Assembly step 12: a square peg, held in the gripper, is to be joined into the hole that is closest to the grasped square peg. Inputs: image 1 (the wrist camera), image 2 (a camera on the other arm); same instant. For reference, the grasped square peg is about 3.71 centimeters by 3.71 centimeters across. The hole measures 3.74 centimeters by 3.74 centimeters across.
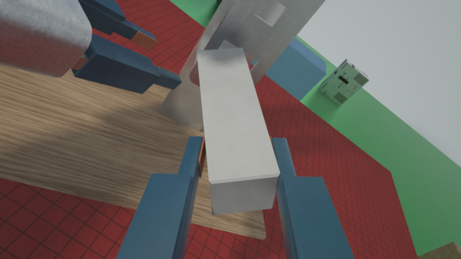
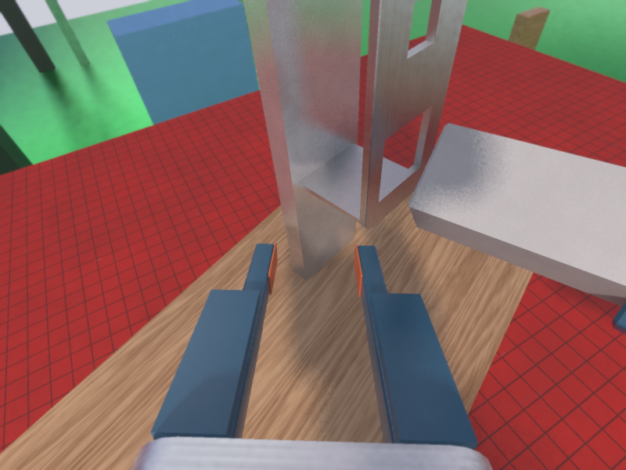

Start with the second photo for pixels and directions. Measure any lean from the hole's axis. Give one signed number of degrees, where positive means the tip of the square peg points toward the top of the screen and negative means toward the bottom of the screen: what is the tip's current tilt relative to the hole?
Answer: -7.1

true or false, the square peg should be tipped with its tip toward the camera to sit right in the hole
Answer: false

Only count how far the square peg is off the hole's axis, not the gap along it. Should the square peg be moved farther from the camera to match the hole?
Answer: Yes

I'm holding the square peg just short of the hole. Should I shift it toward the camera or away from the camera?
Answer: I should shift it away from the camera.

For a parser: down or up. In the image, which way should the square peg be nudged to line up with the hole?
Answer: up

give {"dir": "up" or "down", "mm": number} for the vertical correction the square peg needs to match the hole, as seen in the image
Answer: {"dir": "up", "mm": 5.3}

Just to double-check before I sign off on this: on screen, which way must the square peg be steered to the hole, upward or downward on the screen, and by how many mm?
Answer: Upward, 5.3 mm
